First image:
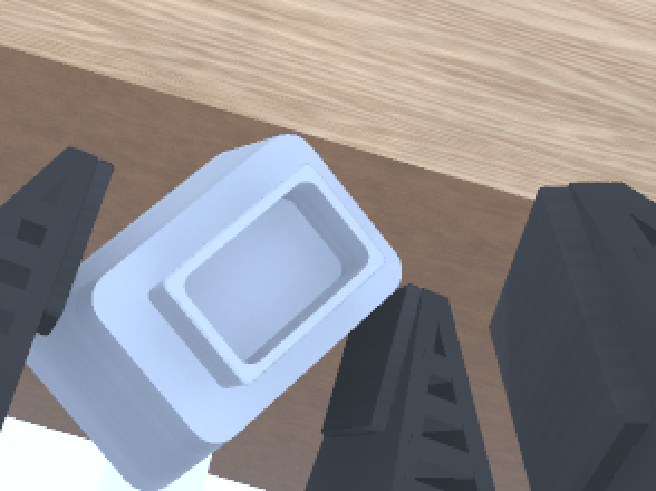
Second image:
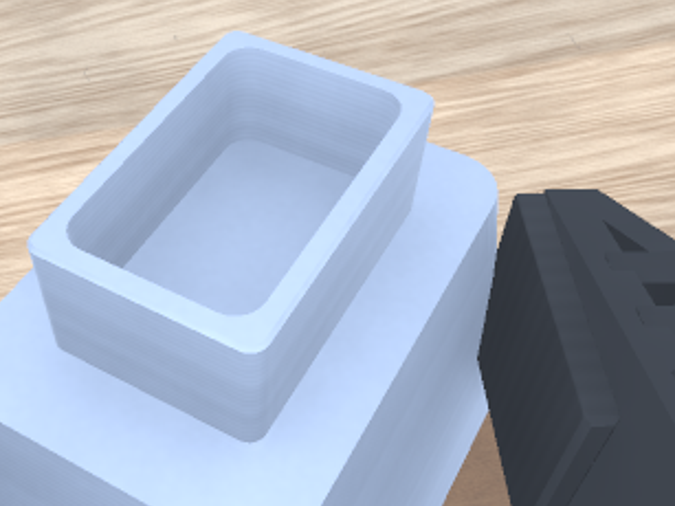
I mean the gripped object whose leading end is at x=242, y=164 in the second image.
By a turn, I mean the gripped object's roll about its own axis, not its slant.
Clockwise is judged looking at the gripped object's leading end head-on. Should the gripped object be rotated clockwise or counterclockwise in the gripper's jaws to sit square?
Counterclockwise

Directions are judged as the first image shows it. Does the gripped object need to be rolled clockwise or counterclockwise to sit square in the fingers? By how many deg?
Counterclockwise, 31 degrees
